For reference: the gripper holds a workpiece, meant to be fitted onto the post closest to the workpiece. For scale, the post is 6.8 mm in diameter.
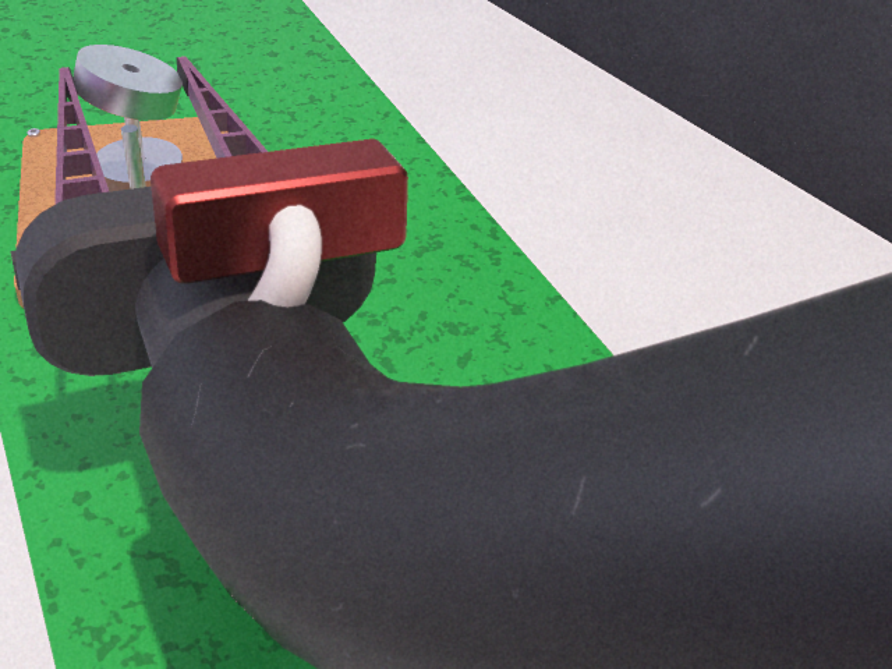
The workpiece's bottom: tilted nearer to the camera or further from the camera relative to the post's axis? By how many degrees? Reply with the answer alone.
Nearer, 2.6 deg
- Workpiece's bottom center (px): (124, 96)
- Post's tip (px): (129, 128)
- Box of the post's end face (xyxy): [120, 124, 137, 132]
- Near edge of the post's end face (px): (129, 132)
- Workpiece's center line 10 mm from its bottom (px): (129, 73)
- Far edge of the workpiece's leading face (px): (120, 75)
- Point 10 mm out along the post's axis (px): (125, 107)
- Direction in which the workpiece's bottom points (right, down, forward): [-0.35, 0.80, 0.48]
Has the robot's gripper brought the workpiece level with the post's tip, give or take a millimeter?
No
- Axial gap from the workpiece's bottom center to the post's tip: 15.1 mm
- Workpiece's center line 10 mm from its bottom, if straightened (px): (121, 73)
